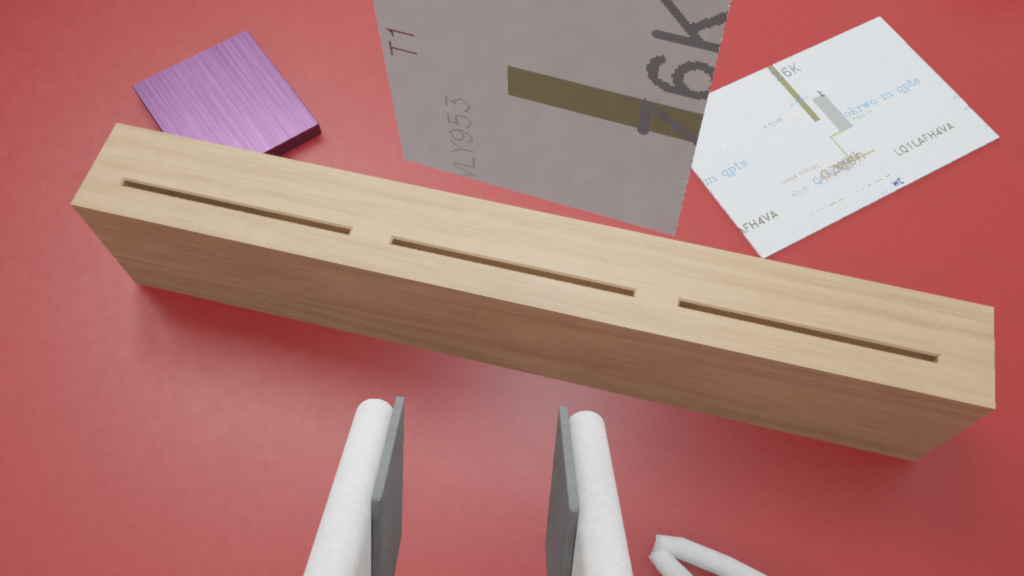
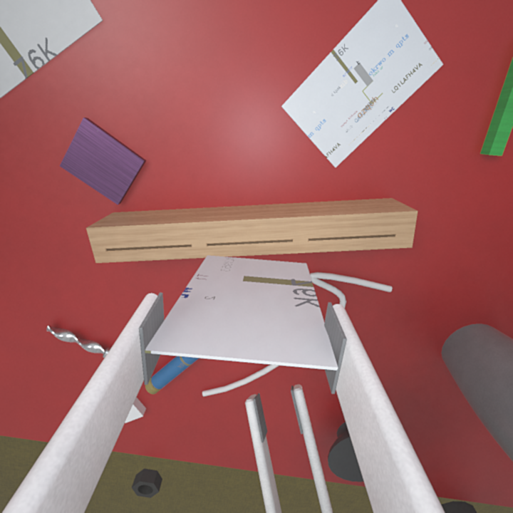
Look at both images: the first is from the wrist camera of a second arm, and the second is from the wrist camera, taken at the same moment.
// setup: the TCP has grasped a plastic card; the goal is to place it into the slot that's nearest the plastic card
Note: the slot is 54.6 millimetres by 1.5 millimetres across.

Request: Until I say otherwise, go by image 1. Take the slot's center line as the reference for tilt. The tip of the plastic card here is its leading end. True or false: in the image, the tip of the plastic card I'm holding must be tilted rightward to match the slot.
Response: False
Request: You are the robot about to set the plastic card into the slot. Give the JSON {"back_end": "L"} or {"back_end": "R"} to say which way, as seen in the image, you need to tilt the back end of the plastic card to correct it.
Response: {"back_end": "R"}
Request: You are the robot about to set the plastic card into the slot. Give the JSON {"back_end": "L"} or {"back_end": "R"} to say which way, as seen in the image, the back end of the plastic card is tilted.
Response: {"back_end": "L"}
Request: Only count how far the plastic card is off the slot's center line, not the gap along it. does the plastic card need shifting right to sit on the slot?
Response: no
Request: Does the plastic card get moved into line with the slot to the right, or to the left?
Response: left
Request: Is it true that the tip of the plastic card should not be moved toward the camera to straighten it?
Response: Yes
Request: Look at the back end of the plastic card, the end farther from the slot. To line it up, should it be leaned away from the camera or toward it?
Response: Toward it
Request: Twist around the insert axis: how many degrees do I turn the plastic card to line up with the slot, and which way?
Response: 7°, counterclockwise
